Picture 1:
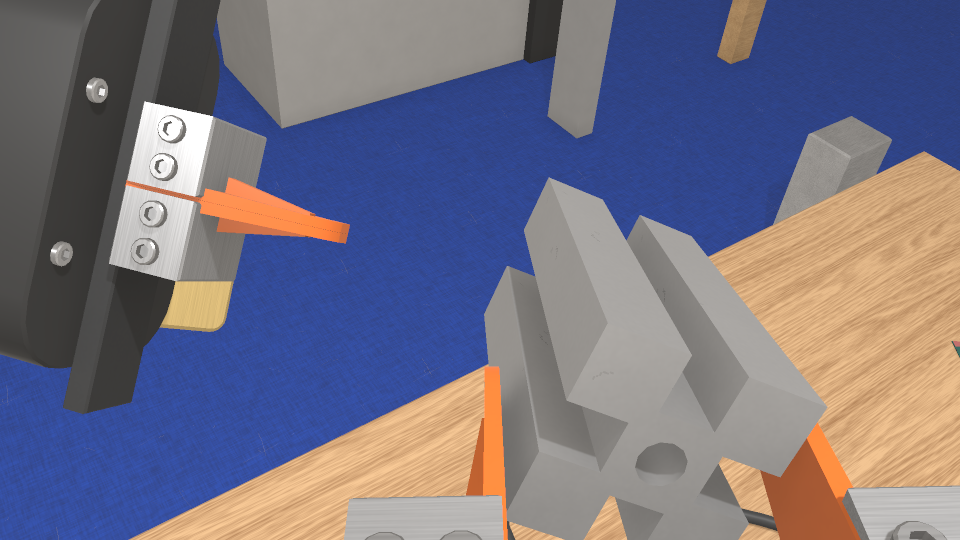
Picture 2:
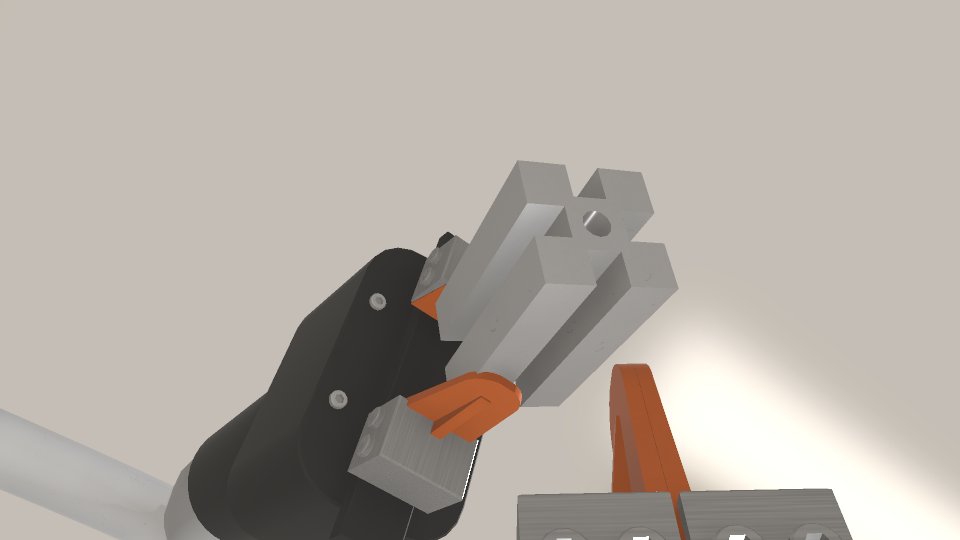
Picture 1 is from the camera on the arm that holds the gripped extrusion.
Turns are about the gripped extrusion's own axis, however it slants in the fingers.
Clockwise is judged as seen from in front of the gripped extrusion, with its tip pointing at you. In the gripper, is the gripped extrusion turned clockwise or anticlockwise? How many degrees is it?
24° anticlockwise
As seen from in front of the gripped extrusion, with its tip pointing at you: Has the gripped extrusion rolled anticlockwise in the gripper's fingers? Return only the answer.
Yes
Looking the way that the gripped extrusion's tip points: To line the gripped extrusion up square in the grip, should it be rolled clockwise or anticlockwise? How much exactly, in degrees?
24° anticlockwise
